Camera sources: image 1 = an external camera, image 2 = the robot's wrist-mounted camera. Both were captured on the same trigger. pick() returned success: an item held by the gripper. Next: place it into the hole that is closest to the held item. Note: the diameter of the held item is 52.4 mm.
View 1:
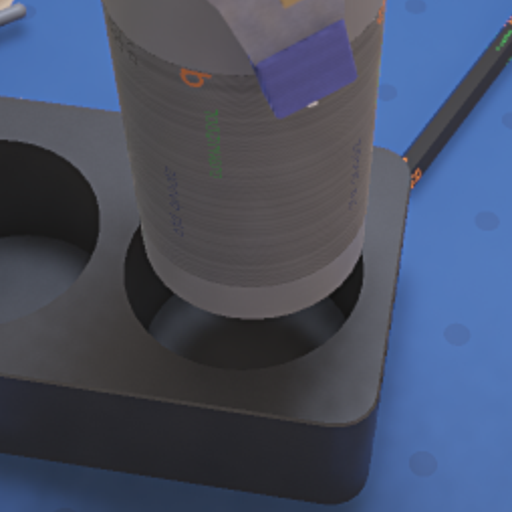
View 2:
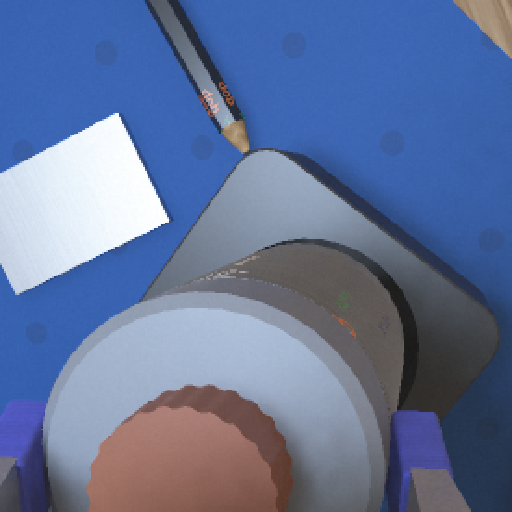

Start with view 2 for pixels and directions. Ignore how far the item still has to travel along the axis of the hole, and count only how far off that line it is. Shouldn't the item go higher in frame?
No
